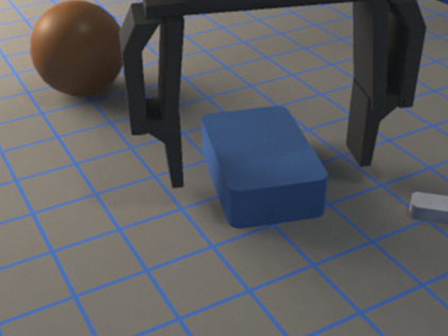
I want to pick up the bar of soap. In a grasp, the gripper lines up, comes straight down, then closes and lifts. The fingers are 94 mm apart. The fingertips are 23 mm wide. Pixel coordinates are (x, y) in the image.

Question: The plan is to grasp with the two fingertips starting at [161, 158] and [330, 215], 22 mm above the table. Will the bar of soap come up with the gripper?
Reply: No.
